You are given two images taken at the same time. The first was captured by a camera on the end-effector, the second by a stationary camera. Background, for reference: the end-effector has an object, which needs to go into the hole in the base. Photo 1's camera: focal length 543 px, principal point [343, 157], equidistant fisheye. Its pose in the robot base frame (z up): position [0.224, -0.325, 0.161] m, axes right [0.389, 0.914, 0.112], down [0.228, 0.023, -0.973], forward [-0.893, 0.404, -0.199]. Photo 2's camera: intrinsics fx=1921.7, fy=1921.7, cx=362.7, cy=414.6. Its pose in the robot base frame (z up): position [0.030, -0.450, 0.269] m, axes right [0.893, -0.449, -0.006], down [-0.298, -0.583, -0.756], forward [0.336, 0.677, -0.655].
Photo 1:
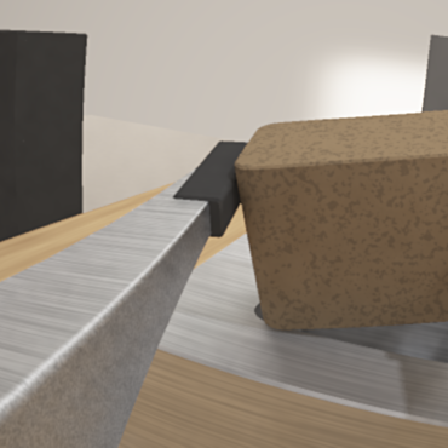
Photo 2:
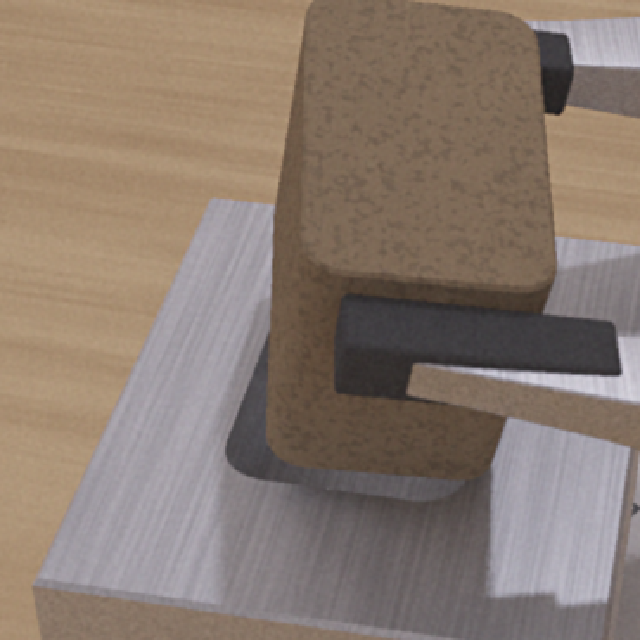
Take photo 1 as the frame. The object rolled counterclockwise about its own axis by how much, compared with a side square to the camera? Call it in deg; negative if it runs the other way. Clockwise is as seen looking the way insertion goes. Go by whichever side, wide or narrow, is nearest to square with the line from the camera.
-3
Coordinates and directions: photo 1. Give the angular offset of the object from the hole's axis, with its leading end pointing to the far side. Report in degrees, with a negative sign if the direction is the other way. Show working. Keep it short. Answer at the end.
If it were straight, the object would be seen about 65° from end-on
It's seen about 56° from end-on
Its top leans 65 - 56 = 9° to the near side, so its leading end points to the far side
Answer: +9
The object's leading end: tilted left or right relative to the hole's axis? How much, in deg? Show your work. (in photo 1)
Leading end at [373, 288]
30 mm back along its center line: [363, 169]
If it were straight, that would be at [390, 163]
The difference has a component of 25.7 px left
At about 4.68 px/mm, that's 25.7 / 4.68 = 5.5 mm
Its top leans asin(5.5 / 30) = 11° that way, so its leading end points right
Answer: 11° right
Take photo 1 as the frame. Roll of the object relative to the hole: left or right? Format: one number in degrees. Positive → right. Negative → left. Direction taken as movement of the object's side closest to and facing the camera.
+13
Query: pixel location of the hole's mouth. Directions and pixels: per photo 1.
[371, 312]
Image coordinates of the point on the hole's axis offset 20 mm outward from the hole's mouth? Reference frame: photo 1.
[383, 234]
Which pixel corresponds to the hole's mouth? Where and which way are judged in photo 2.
[374, 366]
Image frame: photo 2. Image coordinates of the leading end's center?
[379, 331]
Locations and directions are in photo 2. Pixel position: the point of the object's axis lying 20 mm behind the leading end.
[403, 231]
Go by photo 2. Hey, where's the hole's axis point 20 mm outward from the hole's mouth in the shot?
[374, 248]
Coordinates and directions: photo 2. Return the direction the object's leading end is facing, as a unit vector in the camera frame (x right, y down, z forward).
[-0.15, 0.61, 0.78]
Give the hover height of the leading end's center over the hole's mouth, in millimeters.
6.5
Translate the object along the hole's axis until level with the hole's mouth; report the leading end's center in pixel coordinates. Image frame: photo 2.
[379, 368]
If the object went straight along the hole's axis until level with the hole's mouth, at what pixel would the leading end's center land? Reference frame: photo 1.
[369, 313]
